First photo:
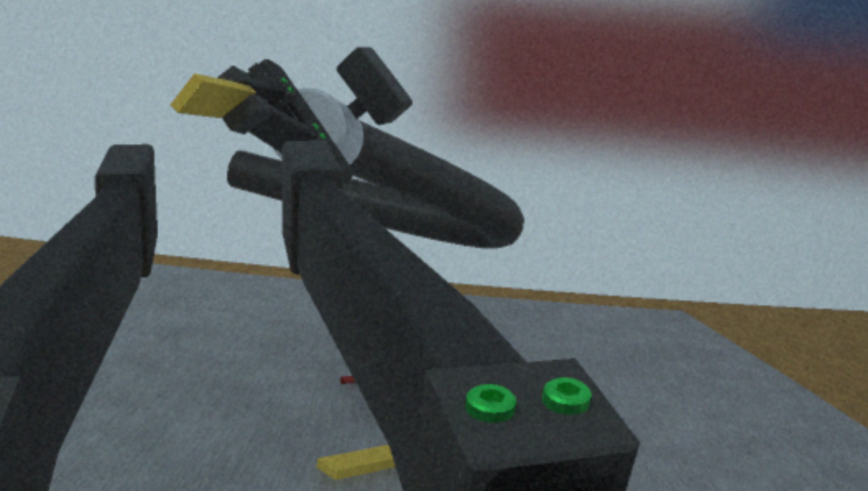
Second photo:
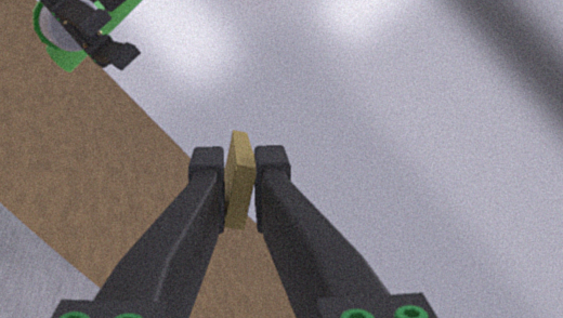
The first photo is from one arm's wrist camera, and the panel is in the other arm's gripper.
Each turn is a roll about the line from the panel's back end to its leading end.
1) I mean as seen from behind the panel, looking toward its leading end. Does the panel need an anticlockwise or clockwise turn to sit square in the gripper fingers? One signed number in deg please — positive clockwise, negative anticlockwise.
-13

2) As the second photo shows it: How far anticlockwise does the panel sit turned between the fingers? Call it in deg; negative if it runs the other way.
-13

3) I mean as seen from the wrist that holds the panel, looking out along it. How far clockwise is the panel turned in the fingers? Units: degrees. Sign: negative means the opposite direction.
13
